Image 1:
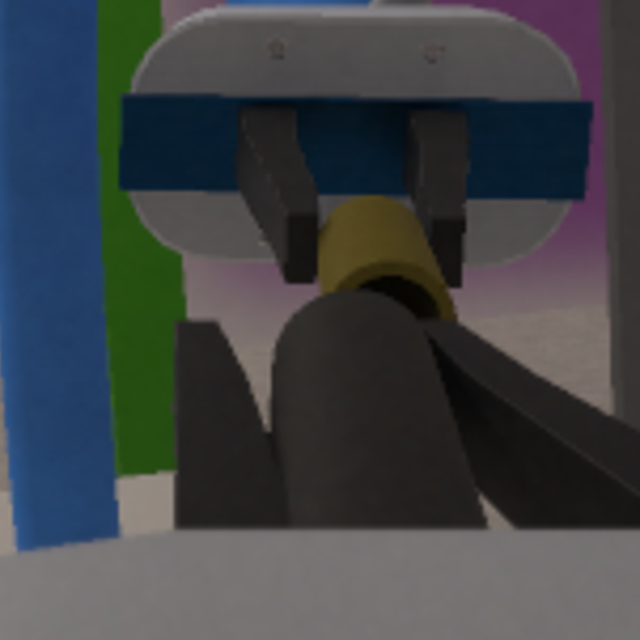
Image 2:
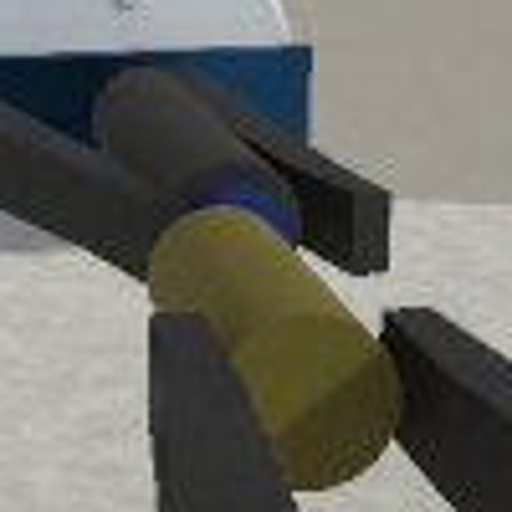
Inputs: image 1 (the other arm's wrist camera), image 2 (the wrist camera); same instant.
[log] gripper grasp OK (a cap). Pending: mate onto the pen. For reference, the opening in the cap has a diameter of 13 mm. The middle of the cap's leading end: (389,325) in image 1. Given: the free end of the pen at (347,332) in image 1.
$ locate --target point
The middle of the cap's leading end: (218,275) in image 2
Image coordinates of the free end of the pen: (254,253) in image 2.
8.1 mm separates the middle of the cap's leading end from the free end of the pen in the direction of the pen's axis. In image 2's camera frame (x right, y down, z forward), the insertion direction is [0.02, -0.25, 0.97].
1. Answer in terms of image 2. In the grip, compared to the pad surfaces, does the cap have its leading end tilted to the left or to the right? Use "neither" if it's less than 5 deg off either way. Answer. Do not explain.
neither
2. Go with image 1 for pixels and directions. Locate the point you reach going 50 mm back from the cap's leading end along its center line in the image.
(372,252)
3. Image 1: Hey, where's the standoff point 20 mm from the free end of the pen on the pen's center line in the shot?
(343,297)
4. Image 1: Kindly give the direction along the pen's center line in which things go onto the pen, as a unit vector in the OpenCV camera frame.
[-0.17, 0.26, -0.95]
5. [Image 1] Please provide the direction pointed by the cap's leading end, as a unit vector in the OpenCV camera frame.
[-0.17, 0.26, -0.95]
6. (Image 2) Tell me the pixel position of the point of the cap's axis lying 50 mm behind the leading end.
(299,391)
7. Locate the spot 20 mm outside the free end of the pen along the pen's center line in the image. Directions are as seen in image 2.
(284,290)
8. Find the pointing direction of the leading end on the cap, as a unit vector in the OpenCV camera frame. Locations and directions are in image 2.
[0.02, -0.25, 0.97]
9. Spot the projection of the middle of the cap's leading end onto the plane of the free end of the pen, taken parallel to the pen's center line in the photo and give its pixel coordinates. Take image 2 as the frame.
(208,261)
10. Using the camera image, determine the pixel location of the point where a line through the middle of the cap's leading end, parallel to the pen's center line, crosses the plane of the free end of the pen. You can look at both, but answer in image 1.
(392,340)
